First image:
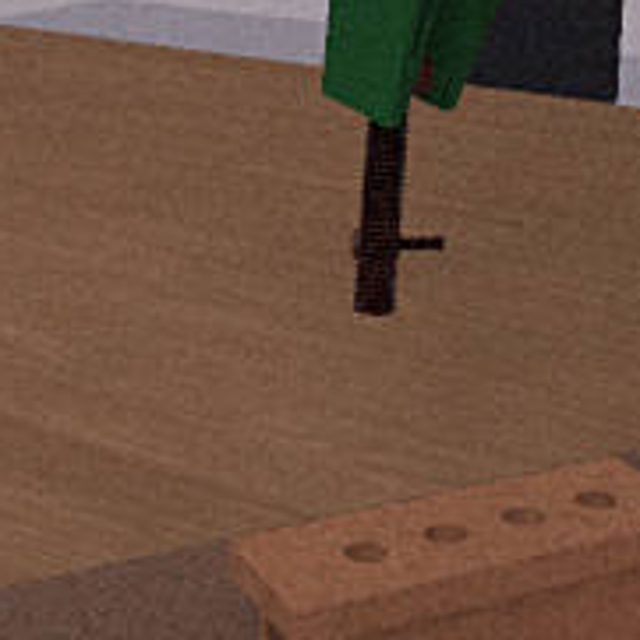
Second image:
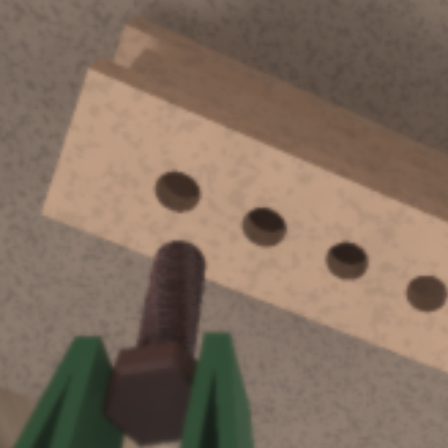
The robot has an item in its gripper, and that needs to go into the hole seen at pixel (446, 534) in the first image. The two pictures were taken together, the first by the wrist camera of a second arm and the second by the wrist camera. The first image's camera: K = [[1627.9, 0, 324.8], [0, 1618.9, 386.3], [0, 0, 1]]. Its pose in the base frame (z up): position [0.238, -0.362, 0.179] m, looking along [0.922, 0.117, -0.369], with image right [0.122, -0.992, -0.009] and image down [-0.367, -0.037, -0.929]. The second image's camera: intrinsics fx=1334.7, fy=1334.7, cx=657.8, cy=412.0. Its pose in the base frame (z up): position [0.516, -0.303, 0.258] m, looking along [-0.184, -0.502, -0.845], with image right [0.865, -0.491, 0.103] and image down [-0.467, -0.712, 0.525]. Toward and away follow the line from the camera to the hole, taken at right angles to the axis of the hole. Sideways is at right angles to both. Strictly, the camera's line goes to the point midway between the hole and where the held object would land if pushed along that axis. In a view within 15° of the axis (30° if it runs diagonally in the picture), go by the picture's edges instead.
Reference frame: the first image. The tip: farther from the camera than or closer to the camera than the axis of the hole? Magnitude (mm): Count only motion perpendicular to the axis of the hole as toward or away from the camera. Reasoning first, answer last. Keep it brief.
The first image: tip at (373, 311), hole at (446, 534)
The second image: tip at (180, 261), hole at (264, 227)
Let g be the gap along the axis, d the offset away from the first image's camera, and s the offset to the right in the first image
s ≈ -10.4 mm
In the first image it looks 29.8 mm out along the axis: 0.89 g + 0.45 d + 0.01 s = 29.8
In the second image it looks 7.3 mm out along the axis: 0.43 g - 0.78 d + 0.46 s = 7.3
Solving: g = 32.4 mm, d = 2.4 mm
Answer: farther, 2.4 mm
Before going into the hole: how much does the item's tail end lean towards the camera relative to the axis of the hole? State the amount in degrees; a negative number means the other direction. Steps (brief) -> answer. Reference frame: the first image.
If it were straight, the item would be seen about 71° from end-on
It's seen about 77° from end-on
Its tail end leans 77 - 71 = 6° farther from the camera, so its tip points closer to the camera
Answer: -6
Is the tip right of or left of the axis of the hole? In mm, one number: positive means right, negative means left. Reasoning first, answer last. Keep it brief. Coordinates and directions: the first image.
Tip at (373, 311), hole at (446, 534)
Gap along the axis ≈ 32.3 mm
Pushed straight in, it lands at (373, 525)
Its miss has a component of 73.3 px left
Scale that way ≈ 7.08 px/mm
Offset = 73.3 / 7.08 = 10.4 mm
Answer: -10.4
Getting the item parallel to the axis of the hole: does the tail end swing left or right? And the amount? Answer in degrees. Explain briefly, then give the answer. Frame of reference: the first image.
Tip at (373, 311)
20 mm back along its center line: (384, 164)
If it were straight, that would be at (373, 166)
The difference has a component of 10.3 px right
At about 7.63 px/mm, that's 10.3 / 7.63 = 1.3 mm
Its tail end leans asin(1.3 / 20) = 4° that way, so its tip points left
Answer: left, 4°
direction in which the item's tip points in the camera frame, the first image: [-0.06, 0.96, 0.27]
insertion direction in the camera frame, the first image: [0.01, 0.93, 0.37]
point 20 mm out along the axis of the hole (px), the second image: (242, 289)
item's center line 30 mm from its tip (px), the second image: (159, 386)
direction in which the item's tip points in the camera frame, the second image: [-0.23, -0.51, 0.83]
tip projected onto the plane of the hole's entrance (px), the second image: (226, 162)
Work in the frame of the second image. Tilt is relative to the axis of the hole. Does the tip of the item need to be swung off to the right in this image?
Yes.
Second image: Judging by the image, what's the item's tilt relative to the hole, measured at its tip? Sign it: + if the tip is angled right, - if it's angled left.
-6°
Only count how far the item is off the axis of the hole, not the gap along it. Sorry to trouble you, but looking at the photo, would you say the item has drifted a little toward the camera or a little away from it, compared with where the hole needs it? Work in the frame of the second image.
toward
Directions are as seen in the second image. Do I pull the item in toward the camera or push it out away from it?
Push it out away from the camera, 7.0 mm.
